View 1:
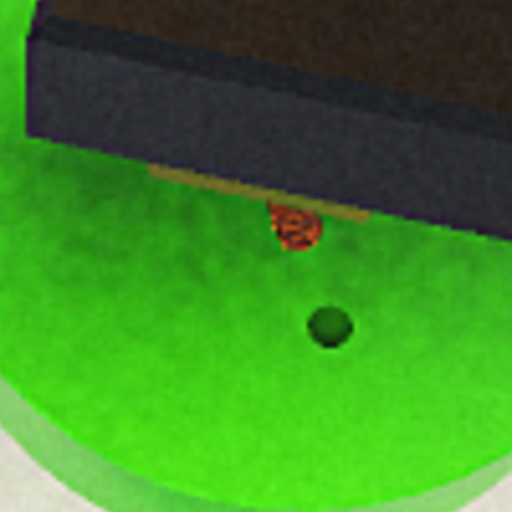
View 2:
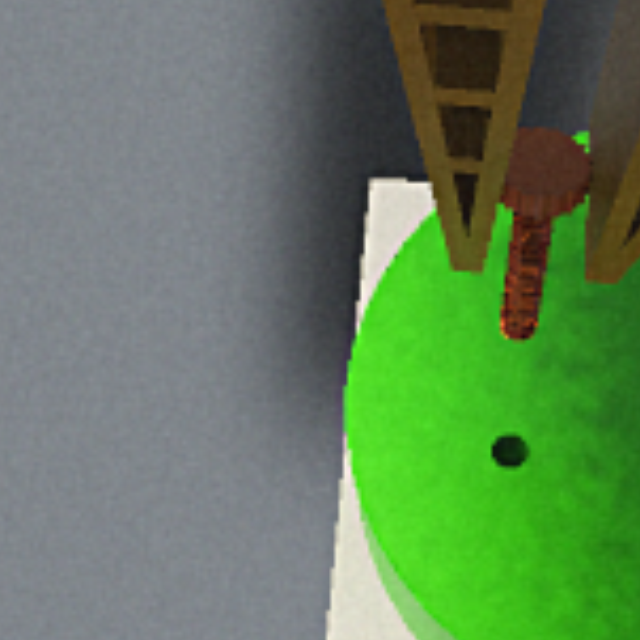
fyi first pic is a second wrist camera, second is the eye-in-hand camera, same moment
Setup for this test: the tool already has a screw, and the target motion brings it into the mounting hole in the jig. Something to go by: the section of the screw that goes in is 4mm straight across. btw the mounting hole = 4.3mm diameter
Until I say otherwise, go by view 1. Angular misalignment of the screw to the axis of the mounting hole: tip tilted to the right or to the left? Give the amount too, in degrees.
Hard to tell from this view: somewhere between 2° left and 28° right. A closer look or another angle would help.
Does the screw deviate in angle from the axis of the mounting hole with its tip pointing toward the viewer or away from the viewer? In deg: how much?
Unclear from this view: probably between 24° toward and 5° away. A closer look or another angle would help.
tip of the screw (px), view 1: (300, 231)
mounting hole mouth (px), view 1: (330, 326)
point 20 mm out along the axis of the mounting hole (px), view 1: (359, 251)
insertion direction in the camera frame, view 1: [-0.05, 0.31, 0.95]
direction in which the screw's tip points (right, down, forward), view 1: [0.21, 0.42, 0.88]
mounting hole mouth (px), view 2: (510, 451)
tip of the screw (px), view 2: (518, 327)
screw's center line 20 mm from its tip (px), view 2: (537, 185)
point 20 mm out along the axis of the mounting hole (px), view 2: (513, 378)
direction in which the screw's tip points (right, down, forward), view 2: [-0.06, 0.64, 0.77]
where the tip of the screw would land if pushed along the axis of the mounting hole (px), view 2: (514, 407)
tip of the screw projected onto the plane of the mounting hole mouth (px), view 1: (275, 312)
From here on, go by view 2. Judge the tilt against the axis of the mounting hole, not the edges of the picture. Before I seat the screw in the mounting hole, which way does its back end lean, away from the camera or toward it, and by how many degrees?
Away from the camera, by 16 degrees.
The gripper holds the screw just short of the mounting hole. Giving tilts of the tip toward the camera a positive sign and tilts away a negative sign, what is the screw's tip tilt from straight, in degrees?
+16°
